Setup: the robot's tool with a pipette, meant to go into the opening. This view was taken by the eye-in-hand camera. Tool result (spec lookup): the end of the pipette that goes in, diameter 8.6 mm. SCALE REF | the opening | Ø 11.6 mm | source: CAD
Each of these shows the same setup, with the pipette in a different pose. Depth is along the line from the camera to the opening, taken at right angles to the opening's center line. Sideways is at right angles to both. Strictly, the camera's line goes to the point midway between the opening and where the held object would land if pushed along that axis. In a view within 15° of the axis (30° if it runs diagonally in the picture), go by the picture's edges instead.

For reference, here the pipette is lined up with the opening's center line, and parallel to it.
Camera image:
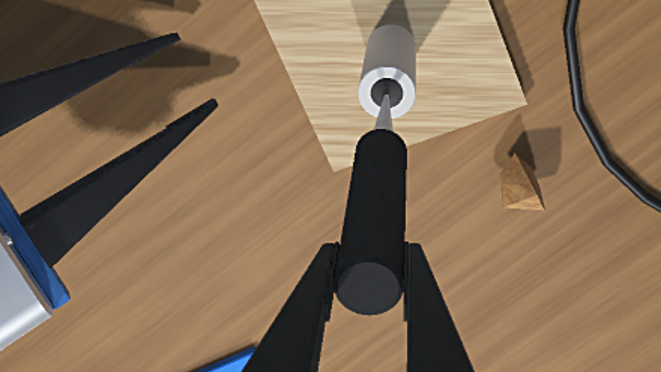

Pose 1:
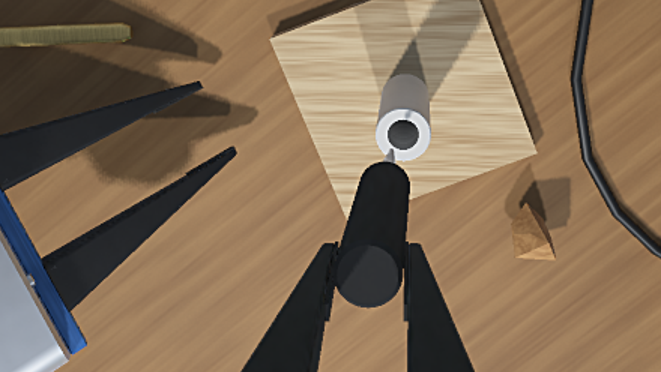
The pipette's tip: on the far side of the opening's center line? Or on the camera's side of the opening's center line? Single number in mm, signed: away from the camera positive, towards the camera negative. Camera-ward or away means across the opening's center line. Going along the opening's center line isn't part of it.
2

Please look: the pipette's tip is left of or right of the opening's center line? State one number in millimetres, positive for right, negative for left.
-4

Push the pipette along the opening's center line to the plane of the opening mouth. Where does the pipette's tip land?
(392, 140)

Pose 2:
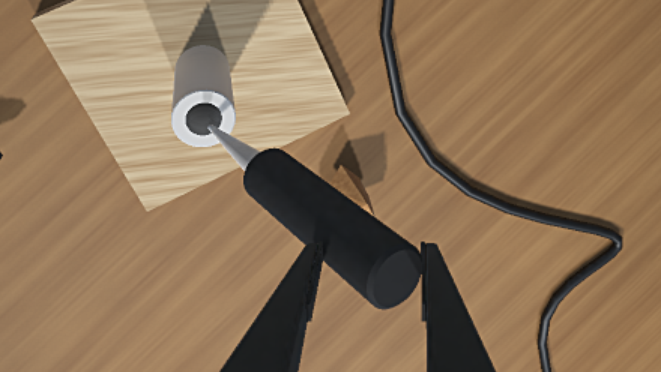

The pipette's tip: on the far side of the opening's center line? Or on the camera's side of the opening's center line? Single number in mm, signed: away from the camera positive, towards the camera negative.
2

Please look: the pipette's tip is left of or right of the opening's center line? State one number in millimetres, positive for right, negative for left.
2

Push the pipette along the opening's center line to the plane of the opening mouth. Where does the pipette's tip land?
(210, 123)

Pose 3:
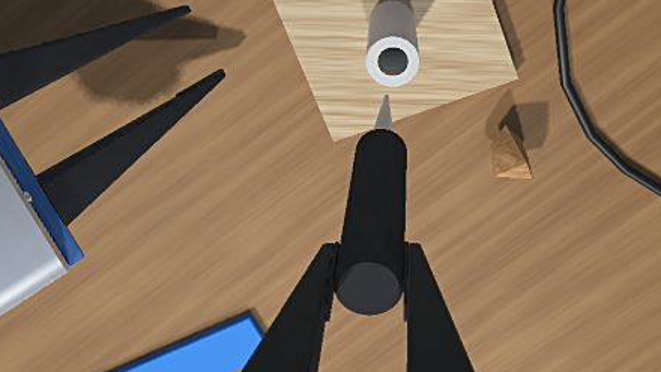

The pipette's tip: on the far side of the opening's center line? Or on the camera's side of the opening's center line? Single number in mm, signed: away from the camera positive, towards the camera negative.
4

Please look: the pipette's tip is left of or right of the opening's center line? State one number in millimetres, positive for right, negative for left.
-2

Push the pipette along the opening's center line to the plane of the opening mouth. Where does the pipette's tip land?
(386, 72)

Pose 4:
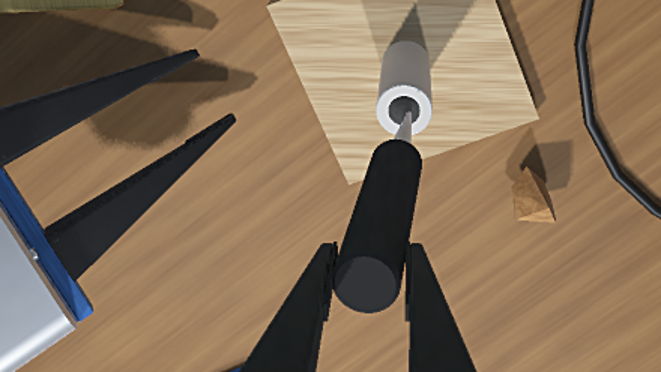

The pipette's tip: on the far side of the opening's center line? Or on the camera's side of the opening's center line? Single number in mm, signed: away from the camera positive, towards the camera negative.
-2

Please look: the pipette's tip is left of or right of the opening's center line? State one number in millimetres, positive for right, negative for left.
2

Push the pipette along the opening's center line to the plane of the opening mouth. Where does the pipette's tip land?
(409, 105)

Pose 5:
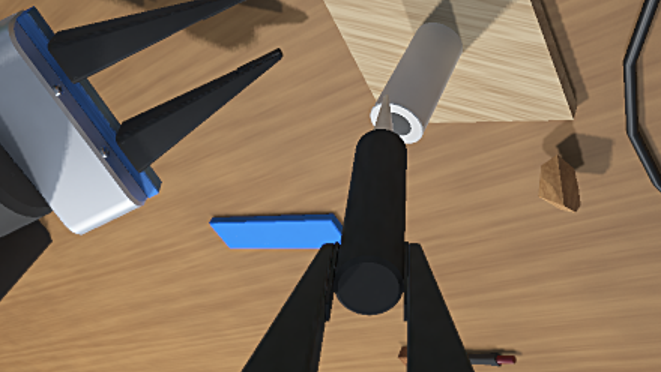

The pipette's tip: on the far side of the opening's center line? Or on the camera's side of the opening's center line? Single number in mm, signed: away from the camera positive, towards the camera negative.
-12

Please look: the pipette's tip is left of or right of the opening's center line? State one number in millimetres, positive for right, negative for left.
-8

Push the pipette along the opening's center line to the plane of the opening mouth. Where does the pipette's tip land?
(387, 95)
